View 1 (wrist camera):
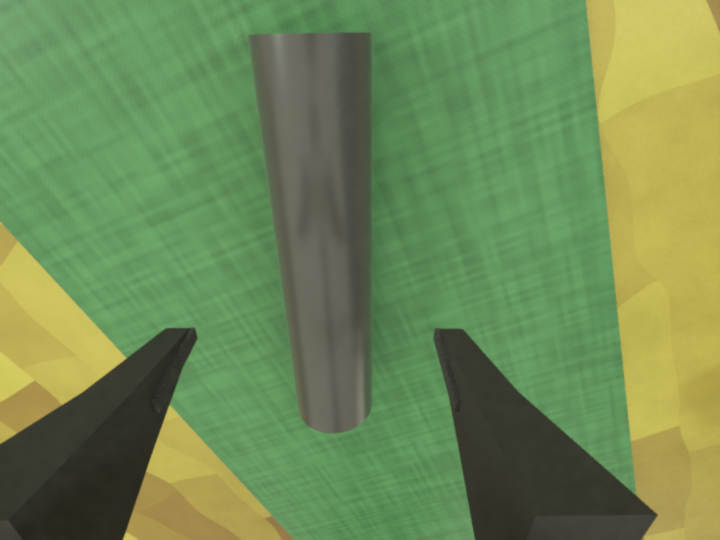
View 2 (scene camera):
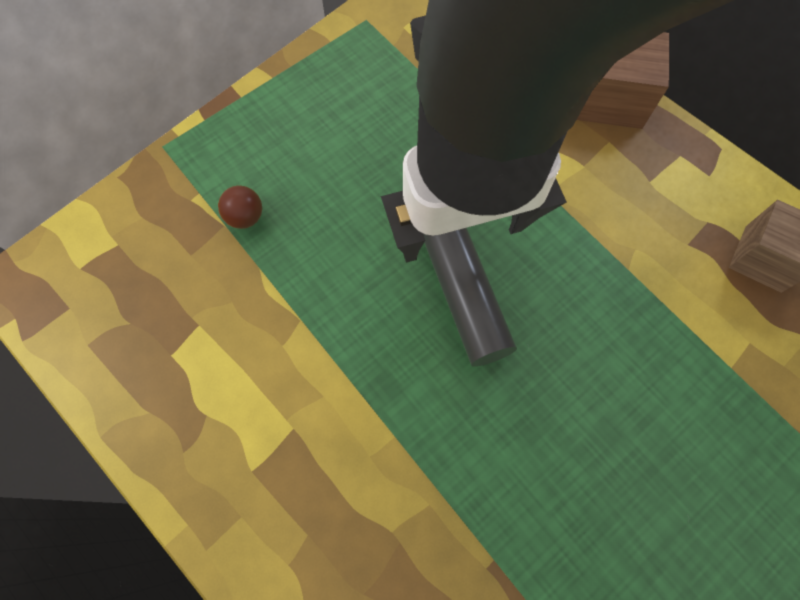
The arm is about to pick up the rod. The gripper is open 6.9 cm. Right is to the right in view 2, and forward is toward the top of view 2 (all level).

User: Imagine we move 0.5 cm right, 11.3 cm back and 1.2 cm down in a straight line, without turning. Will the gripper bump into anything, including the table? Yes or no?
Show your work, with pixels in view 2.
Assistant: Path of the gripper's tip: (463, 244) to (476, 409)
Height above the table: 5.9 cm to 4.6 cm
Nothing is in the way.
Answer: No
